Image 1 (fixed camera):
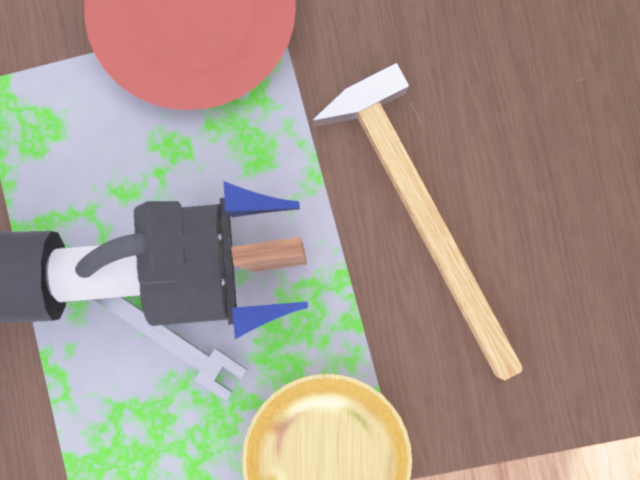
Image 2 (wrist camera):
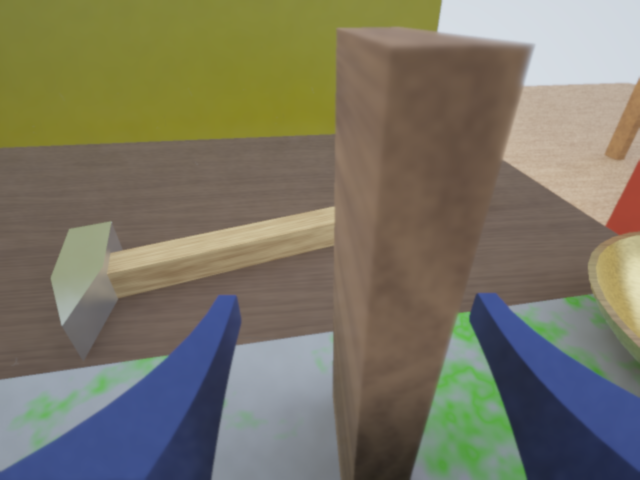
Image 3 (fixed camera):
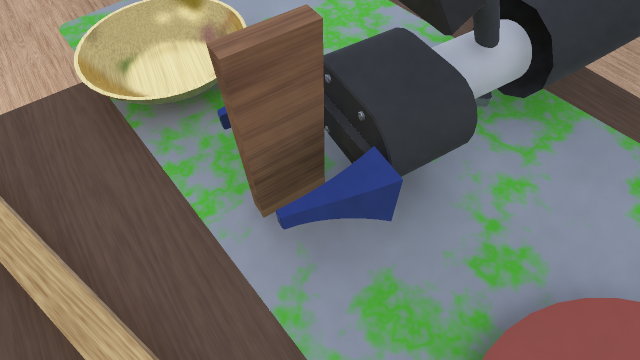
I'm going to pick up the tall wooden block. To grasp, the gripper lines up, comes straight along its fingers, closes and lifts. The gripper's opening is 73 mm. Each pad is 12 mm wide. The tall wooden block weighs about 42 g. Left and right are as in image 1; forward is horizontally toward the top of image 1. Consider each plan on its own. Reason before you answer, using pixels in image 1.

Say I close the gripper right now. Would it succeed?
Open fingertips: [300, 208] and [307, 301]
Their height above the table: 47 mm
Way in: clear.
The fingers overlap it by 46 mm from their tips.
Width at the pads: 11 mm
Once gripped, the pads press on it head-on.
Weight: about 42 g
Center of mass: [273, 256]
The pads can hold that.
Answer: Yes.

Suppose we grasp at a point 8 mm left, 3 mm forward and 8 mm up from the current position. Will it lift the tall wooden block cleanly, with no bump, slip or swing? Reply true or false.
Open fingertips: [289, 203] and [296, 297]
Their height above the table: 55 mm
Way in: clear.
The fingers overlap it by 38 mm from their tips.
Width at the pads: 11 mm
Once gripped, the pads press on it head-on.
Weight: about 42 g
Center of mass: [273, 256]
The pads can hold that.
Answer: true
